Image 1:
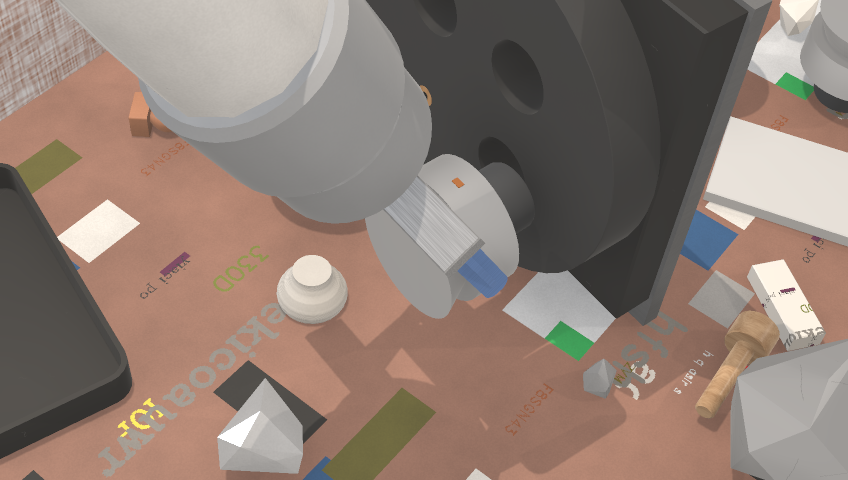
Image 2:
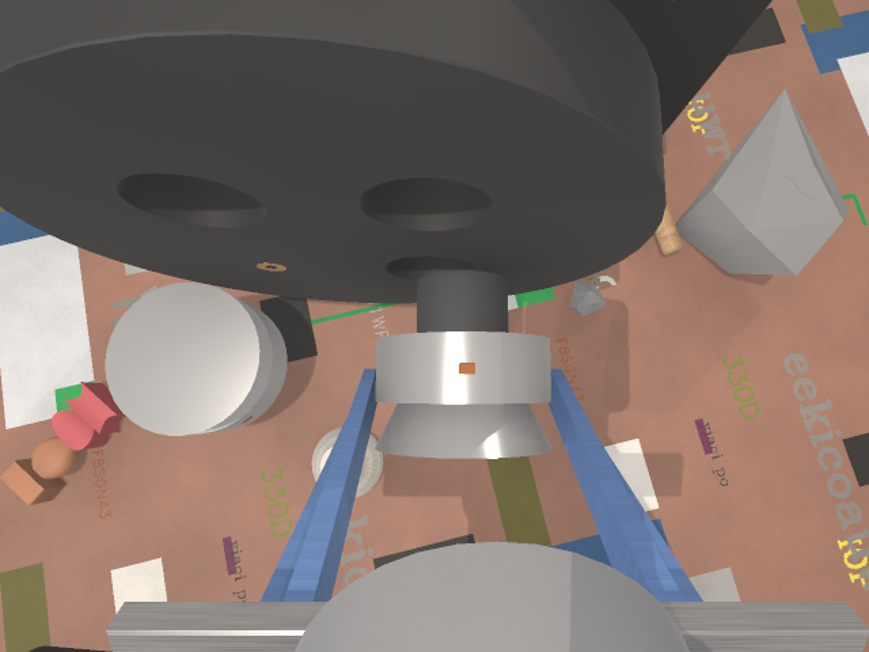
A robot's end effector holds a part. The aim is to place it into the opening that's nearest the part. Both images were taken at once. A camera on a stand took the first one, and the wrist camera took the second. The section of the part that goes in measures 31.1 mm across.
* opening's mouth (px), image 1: (501, 170)
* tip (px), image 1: (511, 193)
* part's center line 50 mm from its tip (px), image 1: (418, 249)
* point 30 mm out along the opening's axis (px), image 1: (446, 200)
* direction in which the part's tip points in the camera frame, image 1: [0.79, -0.47, 0.40]
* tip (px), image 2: (462, 280)
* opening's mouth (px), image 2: (431, 269)
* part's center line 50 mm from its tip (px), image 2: (463, 428)
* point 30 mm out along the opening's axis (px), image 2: (429, 358)
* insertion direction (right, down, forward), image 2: [0.02, -0.99, 0.17]
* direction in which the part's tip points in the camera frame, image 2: [0.00, -0.99, 0.13]
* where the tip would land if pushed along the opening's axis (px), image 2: (462, 272)
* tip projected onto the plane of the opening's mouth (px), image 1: (516, 190)
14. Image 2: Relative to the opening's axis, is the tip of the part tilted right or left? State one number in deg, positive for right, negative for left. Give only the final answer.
-1
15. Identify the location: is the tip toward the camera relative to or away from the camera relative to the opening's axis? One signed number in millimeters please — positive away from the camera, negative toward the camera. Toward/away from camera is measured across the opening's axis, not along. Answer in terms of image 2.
+3
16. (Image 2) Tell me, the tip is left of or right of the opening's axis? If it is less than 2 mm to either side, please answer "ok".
right
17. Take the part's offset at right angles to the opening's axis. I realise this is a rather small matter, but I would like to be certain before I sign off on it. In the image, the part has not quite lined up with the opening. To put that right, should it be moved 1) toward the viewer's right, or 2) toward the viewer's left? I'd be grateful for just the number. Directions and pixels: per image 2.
2
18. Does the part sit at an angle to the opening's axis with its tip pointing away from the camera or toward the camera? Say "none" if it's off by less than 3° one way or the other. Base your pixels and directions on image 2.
none
